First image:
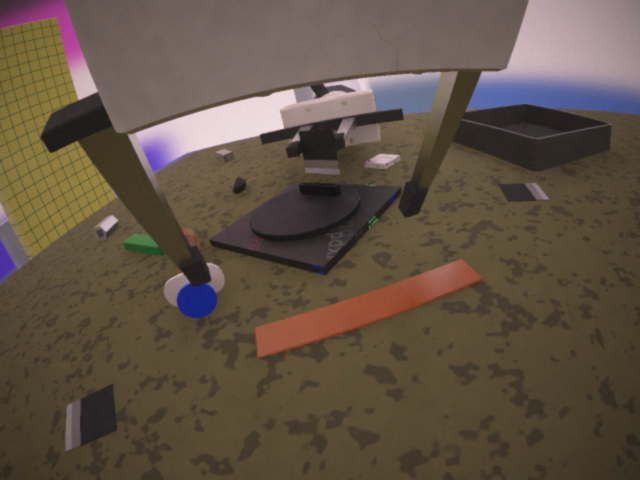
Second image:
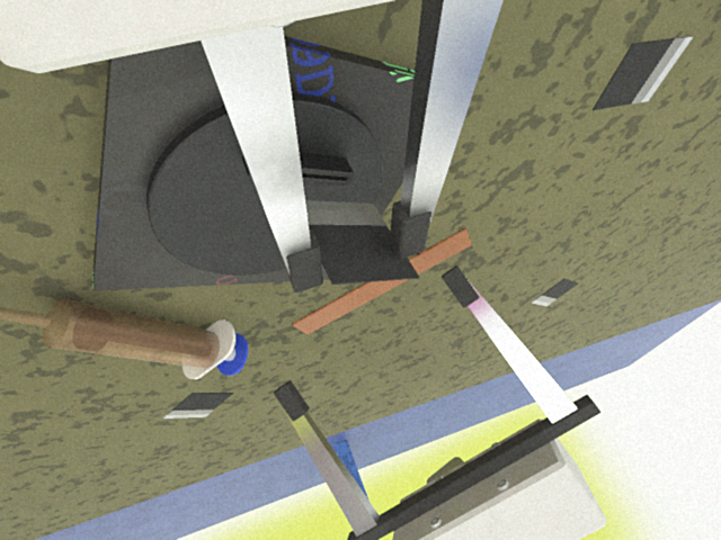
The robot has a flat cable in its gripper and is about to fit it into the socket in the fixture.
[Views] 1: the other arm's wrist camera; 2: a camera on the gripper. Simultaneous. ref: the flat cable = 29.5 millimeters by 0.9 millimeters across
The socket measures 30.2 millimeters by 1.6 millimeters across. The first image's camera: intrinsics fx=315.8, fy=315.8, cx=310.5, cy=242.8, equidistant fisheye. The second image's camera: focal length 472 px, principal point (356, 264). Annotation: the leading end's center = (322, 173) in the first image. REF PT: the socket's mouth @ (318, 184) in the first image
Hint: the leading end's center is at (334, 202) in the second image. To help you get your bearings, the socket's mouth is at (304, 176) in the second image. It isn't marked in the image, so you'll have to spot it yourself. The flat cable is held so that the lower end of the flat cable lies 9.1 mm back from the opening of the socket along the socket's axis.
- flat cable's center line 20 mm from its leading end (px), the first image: (317, 146)
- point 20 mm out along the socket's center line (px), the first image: (311, 158)
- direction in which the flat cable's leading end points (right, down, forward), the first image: [0.17, 0.87, 0.47]
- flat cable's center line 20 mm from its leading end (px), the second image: (361, 250)
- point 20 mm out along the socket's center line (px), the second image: (326, 224)
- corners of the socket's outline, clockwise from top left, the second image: (258, 169), (347, 178), (345, 181), (256, 174)
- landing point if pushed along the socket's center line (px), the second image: (324, 182)
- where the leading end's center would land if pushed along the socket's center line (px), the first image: (325, 185)
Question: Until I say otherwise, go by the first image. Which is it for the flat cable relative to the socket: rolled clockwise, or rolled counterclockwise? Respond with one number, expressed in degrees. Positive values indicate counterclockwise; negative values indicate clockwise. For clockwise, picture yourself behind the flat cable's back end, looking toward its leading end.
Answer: -1
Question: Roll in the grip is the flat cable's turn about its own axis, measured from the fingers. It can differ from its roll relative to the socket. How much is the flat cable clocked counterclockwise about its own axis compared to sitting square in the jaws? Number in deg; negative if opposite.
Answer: -27
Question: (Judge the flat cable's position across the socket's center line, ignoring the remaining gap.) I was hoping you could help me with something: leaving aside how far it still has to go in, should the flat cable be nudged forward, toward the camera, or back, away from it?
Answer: back
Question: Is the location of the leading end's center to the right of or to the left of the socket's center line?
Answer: right
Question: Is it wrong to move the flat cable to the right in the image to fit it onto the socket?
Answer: Yes
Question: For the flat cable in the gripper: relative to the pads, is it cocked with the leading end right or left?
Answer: left
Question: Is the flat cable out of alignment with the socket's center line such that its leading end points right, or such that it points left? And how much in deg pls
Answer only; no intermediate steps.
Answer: 3° left
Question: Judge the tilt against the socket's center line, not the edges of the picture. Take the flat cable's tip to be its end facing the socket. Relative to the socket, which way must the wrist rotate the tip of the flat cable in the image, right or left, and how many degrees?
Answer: Right, 3 degrees
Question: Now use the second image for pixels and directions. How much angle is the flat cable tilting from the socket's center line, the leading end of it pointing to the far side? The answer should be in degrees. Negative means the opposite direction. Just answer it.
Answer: 1
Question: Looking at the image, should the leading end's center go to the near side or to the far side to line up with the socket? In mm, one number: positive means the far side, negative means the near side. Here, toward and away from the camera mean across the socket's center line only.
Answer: -6
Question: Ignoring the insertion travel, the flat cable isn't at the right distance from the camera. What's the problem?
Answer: It's too far from the camera.
